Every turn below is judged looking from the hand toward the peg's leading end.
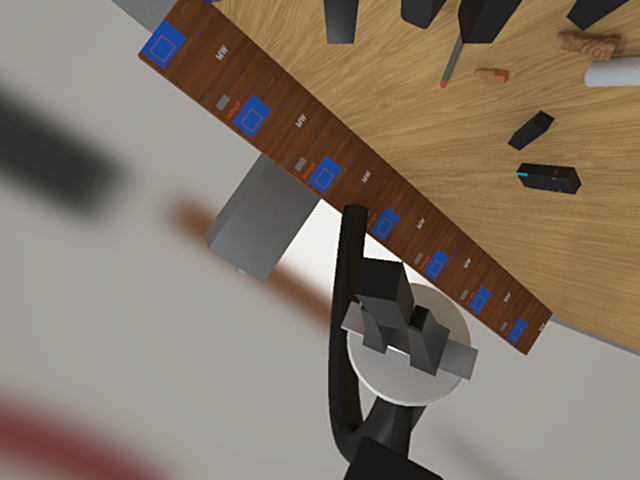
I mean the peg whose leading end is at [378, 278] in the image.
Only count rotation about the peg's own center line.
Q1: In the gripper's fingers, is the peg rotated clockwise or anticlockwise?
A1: Clockwise

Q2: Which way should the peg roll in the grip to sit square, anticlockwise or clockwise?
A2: Anticlockwise
